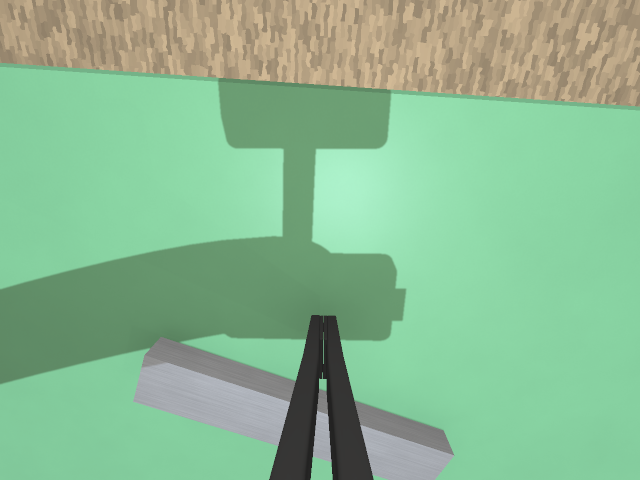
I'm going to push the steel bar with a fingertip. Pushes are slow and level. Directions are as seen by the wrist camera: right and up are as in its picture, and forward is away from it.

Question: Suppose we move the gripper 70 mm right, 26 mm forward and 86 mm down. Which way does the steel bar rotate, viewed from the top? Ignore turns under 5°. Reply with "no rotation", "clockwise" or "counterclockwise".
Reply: clockwise

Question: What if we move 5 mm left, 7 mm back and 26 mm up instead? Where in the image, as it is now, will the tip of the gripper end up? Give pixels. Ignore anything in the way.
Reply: (313, 286)

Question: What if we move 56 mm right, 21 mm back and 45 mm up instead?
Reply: (448, 251)
